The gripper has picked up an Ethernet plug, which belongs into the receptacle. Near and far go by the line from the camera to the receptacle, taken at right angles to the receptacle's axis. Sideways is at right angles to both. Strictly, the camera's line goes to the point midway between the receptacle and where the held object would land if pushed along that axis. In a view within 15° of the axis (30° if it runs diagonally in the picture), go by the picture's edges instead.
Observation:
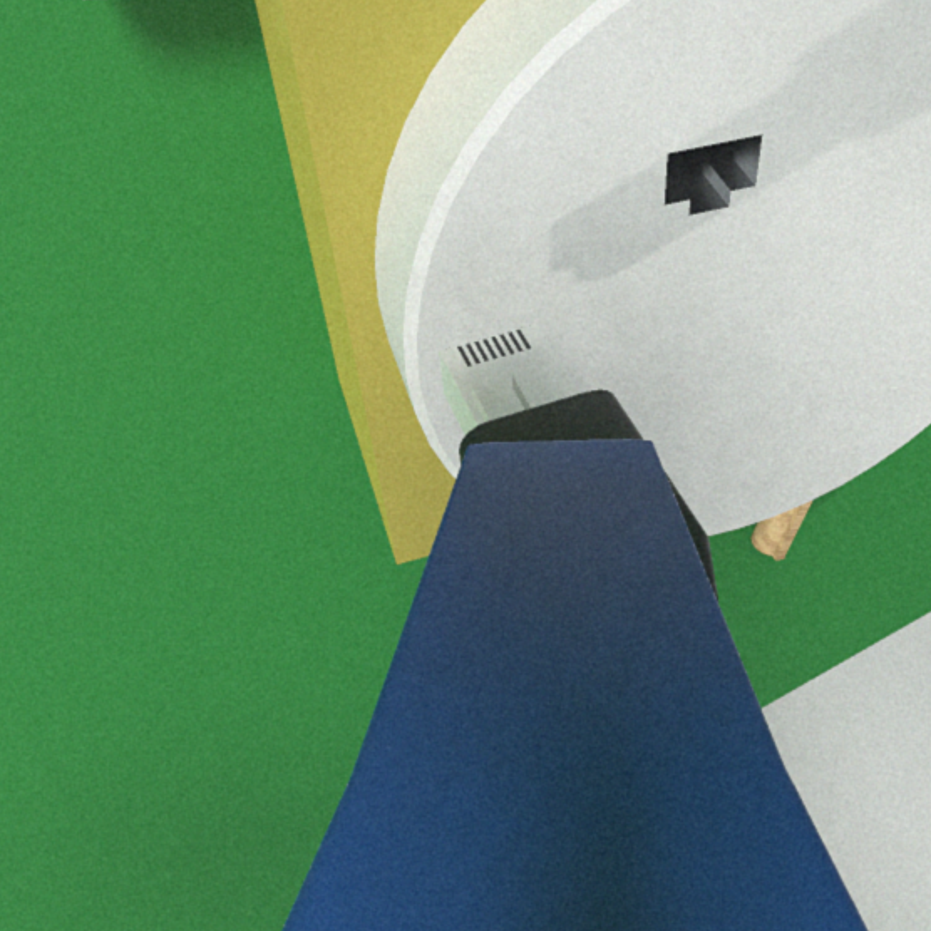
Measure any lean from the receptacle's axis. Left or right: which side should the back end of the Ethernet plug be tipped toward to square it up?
Left
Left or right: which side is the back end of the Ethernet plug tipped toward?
Right
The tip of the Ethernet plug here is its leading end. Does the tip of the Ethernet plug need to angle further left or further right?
Further right
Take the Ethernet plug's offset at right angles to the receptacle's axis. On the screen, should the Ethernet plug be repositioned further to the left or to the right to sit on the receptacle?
It should be repositioned further to the right.
